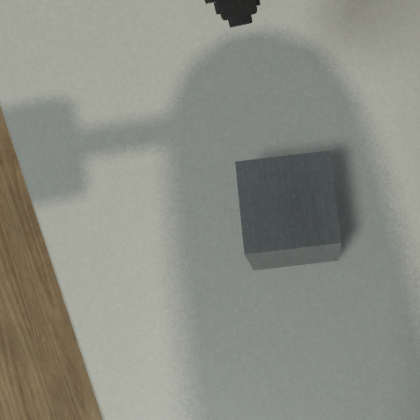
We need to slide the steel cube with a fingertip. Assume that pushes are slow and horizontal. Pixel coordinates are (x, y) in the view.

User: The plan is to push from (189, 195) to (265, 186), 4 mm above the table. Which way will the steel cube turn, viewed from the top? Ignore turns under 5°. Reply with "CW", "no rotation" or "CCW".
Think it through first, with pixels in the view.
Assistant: In the view, it goes mostly right.
The center of mass is at (289, 213). Projected to the push's height, it's at (291, 222).
The push's line passes above the center of mass.
Pushing right, above the center of mass, turns it clockwise.
Answer: CW
